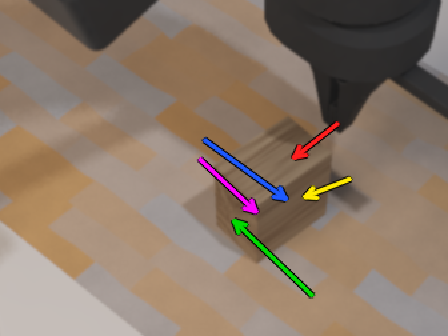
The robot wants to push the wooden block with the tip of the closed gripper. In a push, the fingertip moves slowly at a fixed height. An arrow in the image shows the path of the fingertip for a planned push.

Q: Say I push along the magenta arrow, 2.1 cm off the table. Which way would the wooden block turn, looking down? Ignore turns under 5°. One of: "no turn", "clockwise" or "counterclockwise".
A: counterclockwise
